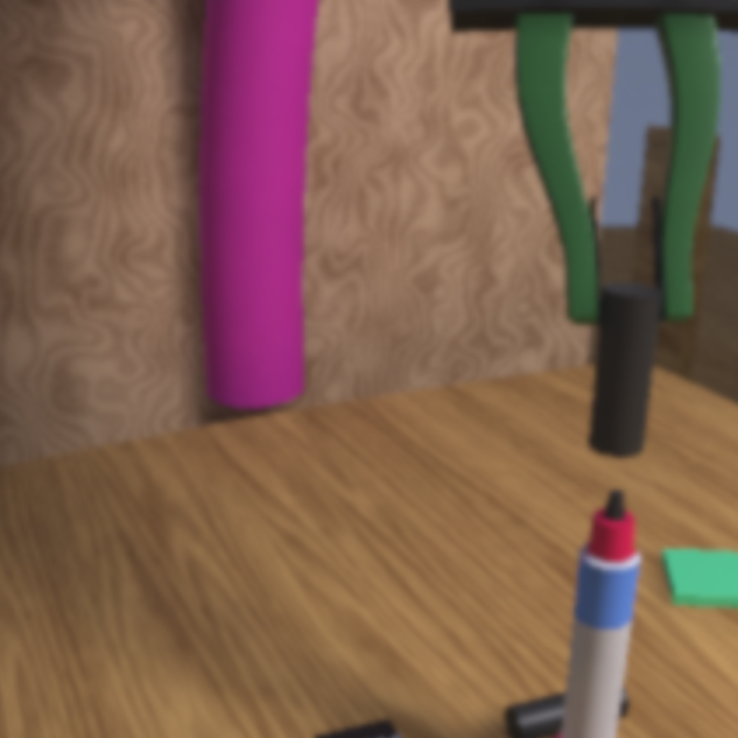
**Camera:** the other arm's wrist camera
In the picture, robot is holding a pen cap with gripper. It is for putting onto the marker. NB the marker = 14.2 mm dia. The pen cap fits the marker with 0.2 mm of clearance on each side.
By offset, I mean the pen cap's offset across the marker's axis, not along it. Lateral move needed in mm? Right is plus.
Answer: 1.8 mm
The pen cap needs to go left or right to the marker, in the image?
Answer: Right
